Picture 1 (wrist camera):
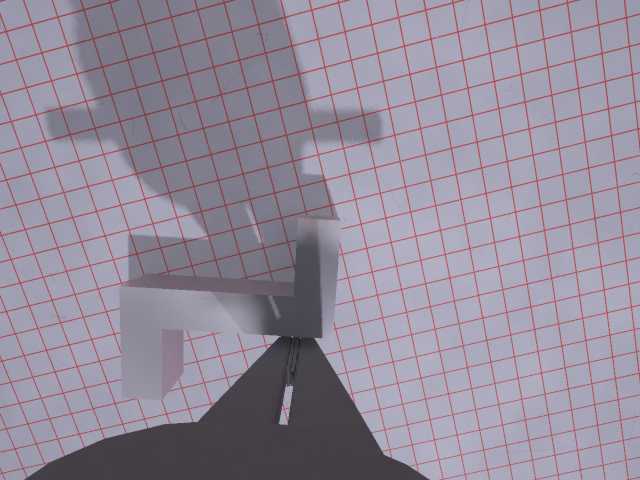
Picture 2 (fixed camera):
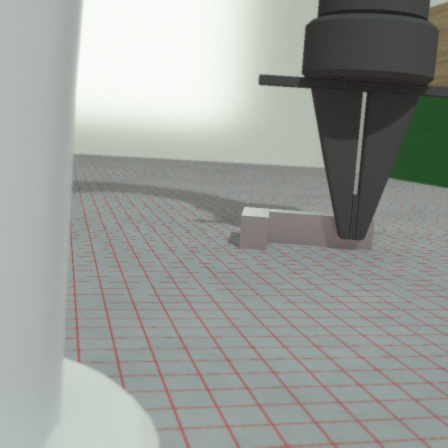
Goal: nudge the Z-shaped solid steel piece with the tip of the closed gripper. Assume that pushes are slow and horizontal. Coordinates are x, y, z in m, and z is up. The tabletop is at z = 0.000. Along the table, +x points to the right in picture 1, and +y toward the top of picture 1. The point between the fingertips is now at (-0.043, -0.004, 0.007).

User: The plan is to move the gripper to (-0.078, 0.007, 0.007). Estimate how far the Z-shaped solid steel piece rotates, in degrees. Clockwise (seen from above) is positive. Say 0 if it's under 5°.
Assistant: 0

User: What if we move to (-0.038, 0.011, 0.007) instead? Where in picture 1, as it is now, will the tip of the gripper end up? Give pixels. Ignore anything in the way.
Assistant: (307, 308)
